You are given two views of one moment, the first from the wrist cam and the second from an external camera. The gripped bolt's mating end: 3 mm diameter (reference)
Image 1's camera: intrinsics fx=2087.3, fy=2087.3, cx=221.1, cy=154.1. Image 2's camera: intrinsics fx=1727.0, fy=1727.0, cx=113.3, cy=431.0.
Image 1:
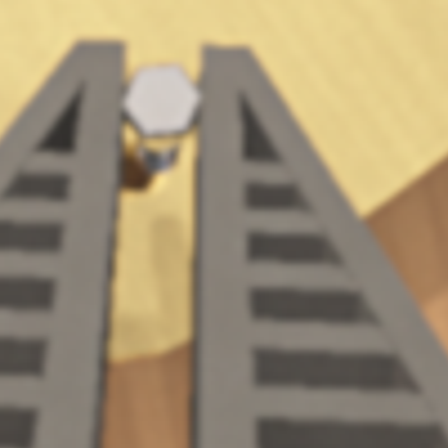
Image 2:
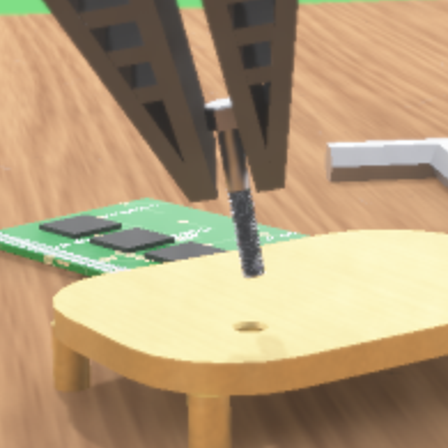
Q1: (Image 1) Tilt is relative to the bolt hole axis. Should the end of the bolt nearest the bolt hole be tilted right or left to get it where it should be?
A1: left
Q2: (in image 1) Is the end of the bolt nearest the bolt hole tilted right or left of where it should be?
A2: right
